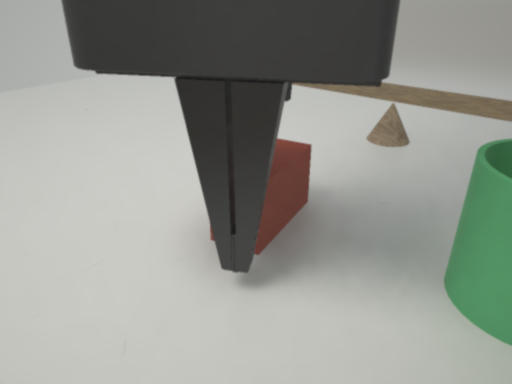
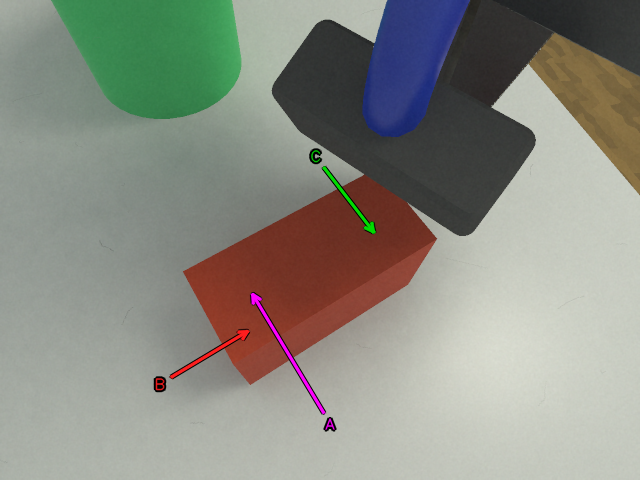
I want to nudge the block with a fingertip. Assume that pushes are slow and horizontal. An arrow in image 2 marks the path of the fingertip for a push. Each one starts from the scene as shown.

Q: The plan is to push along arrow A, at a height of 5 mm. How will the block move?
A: It slides, and turns clockwise by about 50° (seen from above).

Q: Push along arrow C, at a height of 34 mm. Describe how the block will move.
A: It slides, and turns clockwise by about 30° (seen from above).
